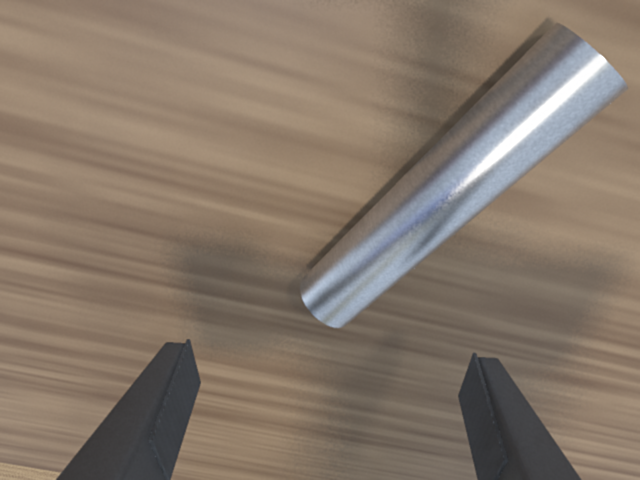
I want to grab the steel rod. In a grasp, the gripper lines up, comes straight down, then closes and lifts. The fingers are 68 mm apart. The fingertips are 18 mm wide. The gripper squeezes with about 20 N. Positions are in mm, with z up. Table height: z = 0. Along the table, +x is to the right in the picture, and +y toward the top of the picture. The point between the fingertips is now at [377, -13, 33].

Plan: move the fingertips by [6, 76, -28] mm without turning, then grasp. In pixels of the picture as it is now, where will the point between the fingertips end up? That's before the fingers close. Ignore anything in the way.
[370, 16]

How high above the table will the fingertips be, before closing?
6 mm

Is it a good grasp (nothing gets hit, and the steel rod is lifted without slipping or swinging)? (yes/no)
no
